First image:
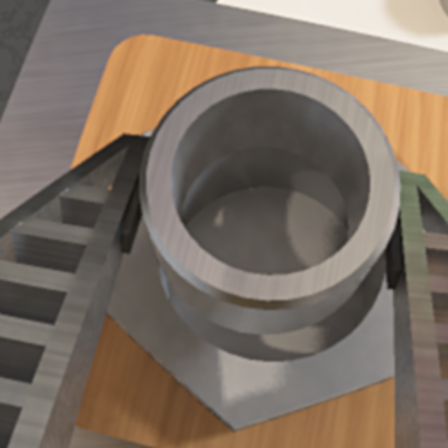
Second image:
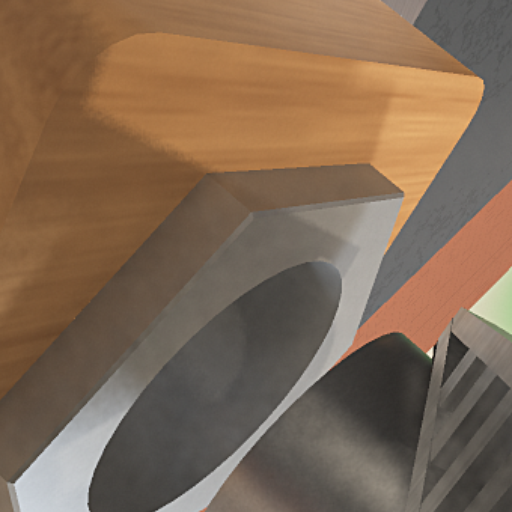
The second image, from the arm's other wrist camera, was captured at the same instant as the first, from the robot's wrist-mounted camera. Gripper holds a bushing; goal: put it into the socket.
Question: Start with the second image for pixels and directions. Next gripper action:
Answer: It's lined up and straight, so guide it straight in.
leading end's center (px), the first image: (264, 224)
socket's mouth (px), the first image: (272, 246)
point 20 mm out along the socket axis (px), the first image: (280, 206)
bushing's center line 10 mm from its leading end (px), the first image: (267, 202)
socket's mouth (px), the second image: (224, 397)
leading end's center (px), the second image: (303, 451)
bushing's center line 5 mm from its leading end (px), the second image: (336, 481)
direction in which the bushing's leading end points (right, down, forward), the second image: [-0.74, -0.65, 0.18]
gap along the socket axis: 11.2 mm
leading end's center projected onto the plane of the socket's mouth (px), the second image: (231, 385)
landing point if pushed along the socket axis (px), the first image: (261, 245)
